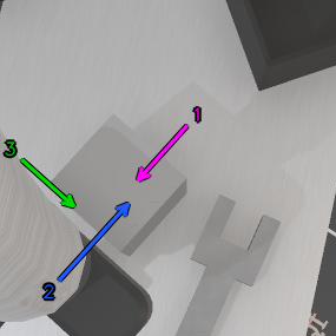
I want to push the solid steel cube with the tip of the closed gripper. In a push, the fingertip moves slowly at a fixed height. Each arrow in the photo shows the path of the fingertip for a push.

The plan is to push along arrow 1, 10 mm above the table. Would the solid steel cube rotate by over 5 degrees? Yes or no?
No
